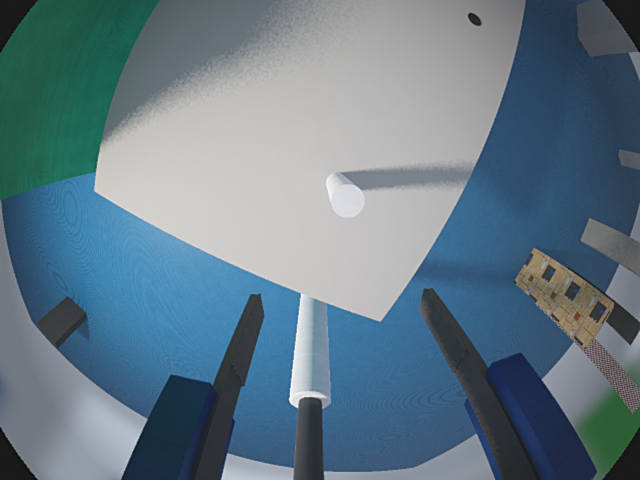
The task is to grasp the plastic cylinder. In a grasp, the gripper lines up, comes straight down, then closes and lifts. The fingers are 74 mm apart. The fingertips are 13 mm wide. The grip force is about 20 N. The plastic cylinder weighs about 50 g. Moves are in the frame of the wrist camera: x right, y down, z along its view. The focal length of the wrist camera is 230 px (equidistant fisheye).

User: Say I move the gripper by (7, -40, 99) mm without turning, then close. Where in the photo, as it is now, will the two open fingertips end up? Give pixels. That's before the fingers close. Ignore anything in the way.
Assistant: (297, 228) and (381, 226)

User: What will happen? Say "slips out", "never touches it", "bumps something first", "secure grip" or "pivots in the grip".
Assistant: never touches it

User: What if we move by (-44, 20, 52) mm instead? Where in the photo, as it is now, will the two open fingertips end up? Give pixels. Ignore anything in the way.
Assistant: (223, 307) and (325, 310)

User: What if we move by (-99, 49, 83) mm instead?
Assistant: (187, 323) and (260, 330)
